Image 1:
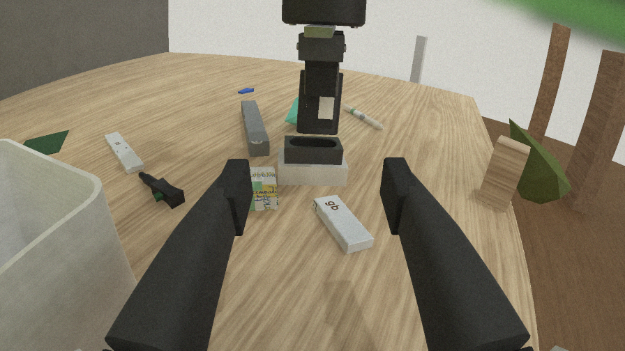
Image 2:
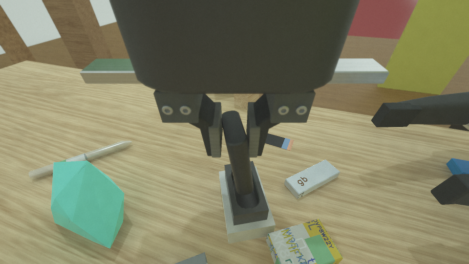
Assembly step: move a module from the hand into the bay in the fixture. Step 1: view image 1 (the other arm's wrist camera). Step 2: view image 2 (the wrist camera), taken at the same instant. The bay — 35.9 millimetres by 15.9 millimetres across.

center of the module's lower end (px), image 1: (316, 132)
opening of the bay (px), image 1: (313, 142)
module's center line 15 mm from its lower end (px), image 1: (318, 113)
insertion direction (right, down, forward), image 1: [-0.08, 0.87, 0.49]
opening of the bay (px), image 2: (244, 185)
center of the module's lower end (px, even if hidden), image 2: (241, 176)
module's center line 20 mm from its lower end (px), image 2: (238, 157)
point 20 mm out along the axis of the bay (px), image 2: (245, 167)
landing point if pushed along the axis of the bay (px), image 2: (241, 182)
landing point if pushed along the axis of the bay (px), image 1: (316, 141)
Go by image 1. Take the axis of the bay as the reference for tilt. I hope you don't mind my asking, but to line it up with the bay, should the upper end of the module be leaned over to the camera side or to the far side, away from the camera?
Camera side
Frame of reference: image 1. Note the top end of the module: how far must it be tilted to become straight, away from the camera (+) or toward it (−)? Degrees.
-7°
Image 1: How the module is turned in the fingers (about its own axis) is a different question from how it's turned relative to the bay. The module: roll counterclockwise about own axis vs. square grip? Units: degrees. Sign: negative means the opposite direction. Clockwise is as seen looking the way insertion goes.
10
